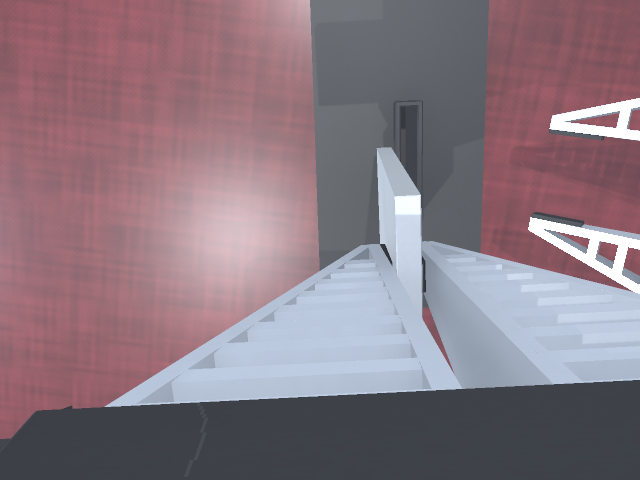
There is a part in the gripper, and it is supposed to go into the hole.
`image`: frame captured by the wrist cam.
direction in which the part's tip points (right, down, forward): [0.06, -0.25, 0.97]
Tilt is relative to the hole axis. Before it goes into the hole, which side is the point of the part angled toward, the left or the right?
It's angled toward the right.
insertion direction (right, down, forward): [0.03, -0.25, 0.97]
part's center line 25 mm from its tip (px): (390, 222)
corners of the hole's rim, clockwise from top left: (401, 107), (417, 106), (416, 222), (401, 222)
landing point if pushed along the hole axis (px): (383, 201)
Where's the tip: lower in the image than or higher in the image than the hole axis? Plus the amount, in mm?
12.1 mm lower
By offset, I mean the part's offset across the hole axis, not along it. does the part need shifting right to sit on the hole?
yes
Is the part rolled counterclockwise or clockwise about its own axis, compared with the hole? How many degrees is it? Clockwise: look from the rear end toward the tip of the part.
1 degree counterclockwise
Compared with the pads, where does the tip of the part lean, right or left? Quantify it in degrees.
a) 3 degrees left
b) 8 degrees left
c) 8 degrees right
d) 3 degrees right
d
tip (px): (385, 206)
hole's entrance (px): (409, 166)
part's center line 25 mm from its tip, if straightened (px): (392, 222)
